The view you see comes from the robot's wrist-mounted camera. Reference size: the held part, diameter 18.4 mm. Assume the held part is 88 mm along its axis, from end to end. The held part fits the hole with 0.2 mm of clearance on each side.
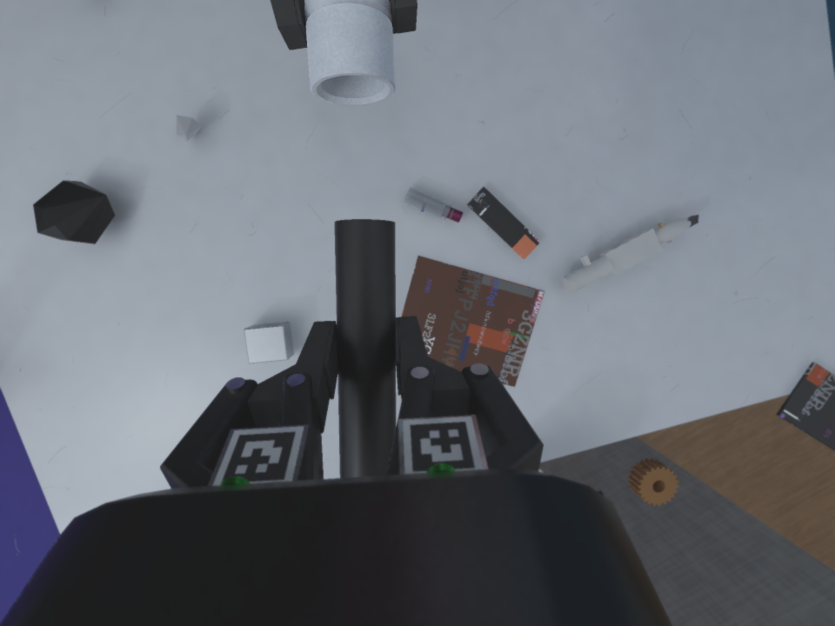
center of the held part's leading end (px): (365, 222)
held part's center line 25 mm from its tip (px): (366, 304)
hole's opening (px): (353, 91)
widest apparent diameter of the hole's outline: 63 px
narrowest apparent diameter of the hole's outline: 26 px
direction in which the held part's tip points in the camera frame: [0.00, -0.99, -0.13]
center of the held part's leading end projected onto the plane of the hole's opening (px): (357, 88)

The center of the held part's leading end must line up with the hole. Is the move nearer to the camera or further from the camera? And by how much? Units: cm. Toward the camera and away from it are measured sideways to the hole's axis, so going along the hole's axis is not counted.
0.2 cm further

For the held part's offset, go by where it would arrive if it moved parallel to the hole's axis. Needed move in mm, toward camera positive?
-2 mm
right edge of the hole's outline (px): (384, 91)

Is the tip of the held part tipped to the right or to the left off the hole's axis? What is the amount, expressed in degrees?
3° right

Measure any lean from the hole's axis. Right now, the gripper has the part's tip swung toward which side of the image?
Right
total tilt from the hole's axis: 3°
